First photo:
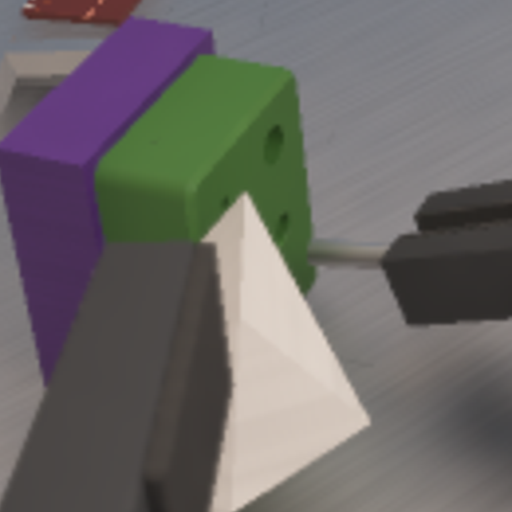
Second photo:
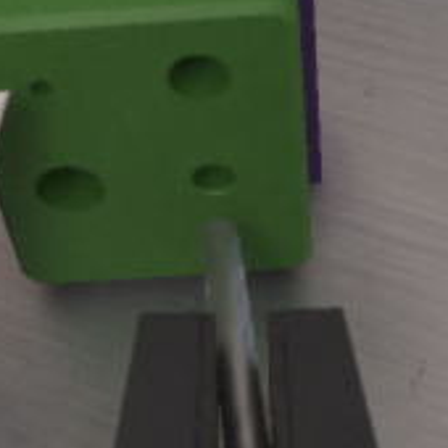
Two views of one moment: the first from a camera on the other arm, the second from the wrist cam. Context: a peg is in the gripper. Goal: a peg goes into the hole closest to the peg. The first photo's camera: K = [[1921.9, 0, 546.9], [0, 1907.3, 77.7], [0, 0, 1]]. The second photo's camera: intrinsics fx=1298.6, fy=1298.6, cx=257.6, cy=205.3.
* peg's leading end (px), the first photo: (312, 252)
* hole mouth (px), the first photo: (283, 228)
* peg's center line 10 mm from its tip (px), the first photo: (366, 255)
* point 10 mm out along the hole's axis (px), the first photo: (336, 239)
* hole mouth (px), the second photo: (213, 180)
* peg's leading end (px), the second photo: (218, 233)
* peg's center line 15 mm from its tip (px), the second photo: (231, 328)
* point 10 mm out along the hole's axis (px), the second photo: (214, 245)
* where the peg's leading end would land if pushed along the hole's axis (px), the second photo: (218, 201)
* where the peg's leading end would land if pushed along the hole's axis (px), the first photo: (286, 246)
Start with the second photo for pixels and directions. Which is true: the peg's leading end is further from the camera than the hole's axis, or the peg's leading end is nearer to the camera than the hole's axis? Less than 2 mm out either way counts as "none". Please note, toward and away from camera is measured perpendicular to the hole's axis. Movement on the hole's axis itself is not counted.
further
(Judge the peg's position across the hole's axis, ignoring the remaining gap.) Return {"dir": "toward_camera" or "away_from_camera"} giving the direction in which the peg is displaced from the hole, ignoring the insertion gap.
{"dir": "away_from_camera"}
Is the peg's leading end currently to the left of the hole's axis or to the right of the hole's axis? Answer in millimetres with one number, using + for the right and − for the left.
0.6
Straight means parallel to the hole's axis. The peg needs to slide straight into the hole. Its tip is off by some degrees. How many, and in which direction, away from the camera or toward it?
6 degrees, away from the camera.
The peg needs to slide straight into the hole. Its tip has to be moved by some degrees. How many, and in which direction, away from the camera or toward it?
6 degrees, toward the camera.
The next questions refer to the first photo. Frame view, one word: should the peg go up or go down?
up
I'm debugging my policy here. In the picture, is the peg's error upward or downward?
Downward
